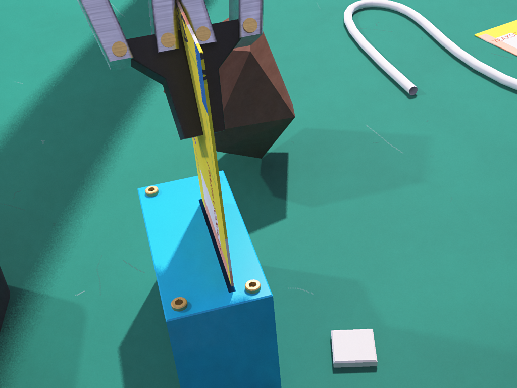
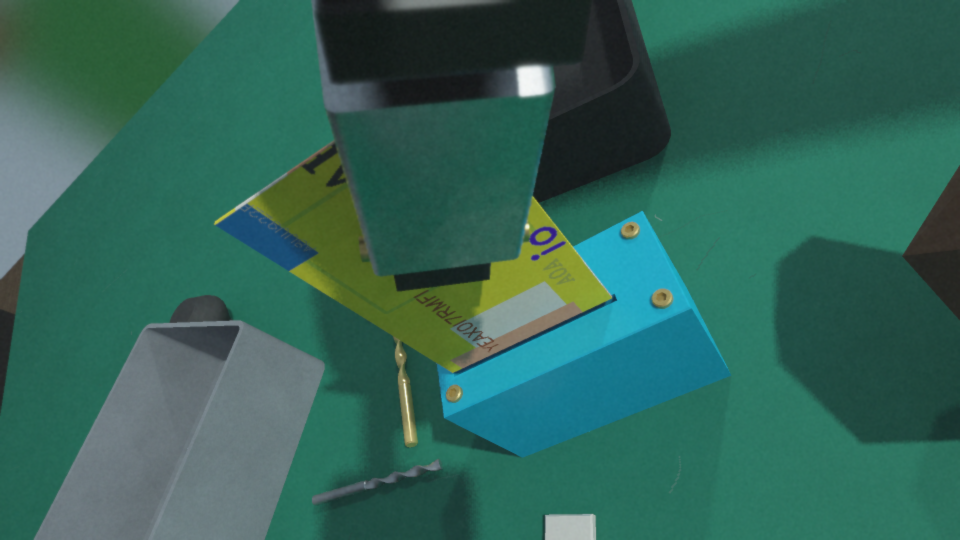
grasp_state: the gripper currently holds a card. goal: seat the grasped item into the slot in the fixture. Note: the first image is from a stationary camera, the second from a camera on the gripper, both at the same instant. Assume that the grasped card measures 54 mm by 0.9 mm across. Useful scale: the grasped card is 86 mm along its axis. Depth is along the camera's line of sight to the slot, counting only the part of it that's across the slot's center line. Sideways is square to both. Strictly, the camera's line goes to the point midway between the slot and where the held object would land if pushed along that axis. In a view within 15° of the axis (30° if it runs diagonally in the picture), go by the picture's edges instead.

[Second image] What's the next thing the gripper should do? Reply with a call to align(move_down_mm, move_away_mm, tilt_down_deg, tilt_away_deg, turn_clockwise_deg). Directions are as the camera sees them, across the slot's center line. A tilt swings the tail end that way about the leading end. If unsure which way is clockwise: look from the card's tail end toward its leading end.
align(-0.2, 0.4, 0, 0, 0)
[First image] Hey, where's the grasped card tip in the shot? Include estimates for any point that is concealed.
(216, 238)
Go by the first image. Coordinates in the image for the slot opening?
(215, 241)
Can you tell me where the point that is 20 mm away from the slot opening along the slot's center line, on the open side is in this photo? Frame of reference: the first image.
(209, 198)
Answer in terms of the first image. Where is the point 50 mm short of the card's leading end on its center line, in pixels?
(199, 120)
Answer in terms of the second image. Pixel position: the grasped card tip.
(528, 336)
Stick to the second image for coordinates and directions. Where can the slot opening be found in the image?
(530, 337)
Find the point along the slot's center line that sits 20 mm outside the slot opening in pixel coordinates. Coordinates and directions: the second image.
(496, 308)
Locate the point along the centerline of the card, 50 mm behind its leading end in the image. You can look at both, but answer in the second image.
(429, 251)
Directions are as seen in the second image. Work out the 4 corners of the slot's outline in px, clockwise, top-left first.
(453, 370), (614, 293), (617, 300), (454, 376)
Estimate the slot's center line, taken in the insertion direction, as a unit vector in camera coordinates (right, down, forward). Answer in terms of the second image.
[0.52, 0.48, 0.71]
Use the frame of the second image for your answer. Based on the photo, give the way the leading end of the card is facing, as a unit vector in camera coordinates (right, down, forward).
[0.52, 0.48, 0.71]
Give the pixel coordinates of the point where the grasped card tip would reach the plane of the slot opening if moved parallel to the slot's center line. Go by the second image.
(530, 338)
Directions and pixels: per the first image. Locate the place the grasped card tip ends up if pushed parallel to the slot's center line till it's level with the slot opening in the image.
(216, 241)
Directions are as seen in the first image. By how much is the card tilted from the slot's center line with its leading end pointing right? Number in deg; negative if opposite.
-0.1
